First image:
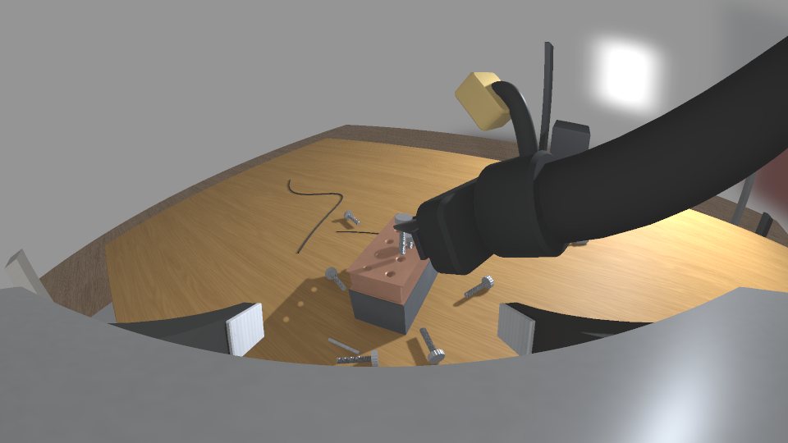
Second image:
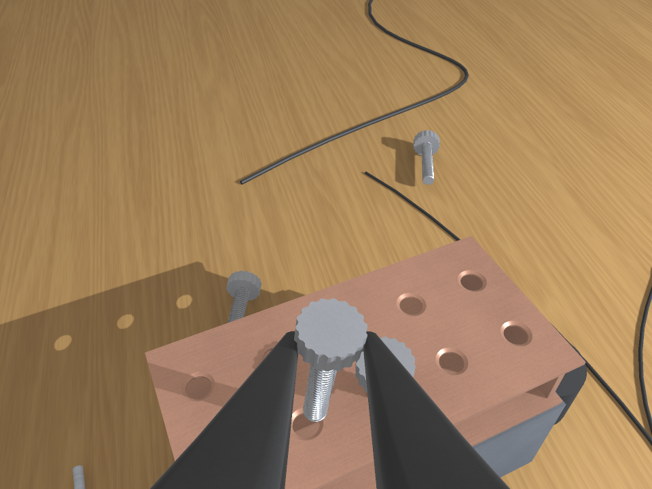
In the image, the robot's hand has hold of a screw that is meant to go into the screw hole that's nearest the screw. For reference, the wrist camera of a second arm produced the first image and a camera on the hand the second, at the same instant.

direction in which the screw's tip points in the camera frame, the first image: [-0.03, 0.90, 0.44]
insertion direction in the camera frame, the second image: [0.01, 0.70, 0.72]
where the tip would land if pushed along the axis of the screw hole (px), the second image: (315, 421)
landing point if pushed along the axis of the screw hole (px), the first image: (402, 257)
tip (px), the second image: (314, 411)
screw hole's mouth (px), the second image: (305, 423)
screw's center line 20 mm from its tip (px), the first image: (402, 238)
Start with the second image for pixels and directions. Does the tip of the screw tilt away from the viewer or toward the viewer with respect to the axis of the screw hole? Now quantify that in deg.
1° away
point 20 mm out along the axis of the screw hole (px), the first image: (399, 245)
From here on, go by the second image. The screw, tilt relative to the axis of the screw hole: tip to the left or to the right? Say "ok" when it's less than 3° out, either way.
left
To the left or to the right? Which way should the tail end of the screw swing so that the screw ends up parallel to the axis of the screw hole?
left
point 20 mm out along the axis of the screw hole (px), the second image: (303, 392)
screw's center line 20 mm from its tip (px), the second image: (321, 379)
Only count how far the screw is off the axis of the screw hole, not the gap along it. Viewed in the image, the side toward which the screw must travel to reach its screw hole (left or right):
Left
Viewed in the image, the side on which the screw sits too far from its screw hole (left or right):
Right
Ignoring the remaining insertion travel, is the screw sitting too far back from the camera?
Yes.
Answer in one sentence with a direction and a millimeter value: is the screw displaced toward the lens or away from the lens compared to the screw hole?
It is displaced 0.7 mm away from the lens.
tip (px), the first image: (401, 252)
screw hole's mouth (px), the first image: (400, 259)
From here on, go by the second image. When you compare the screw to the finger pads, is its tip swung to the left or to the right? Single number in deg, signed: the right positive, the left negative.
-7
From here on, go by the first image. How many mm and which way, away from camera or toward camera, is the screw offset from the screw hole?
2.7 mm away from the camera.
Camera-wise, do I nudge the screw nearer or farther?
nearer
